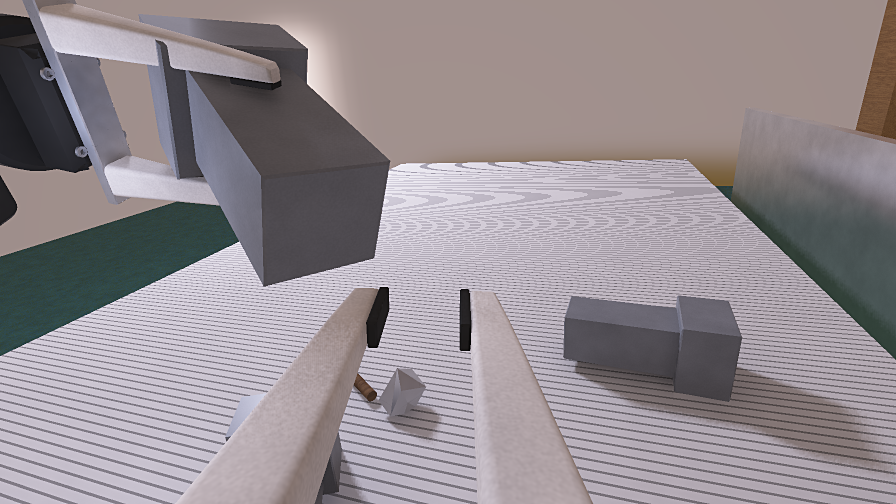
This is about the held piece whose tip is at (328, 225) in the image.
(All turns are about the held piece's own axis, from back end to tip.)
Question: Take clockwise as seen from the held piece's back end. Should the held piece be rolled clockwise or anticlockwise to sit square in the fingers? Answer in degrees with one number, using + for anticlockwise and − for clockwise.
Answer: -6
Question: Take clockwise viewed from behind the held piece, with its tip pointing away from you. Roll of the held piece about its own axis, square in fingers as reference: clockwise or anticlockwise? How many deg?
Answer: 6° anticlockwise
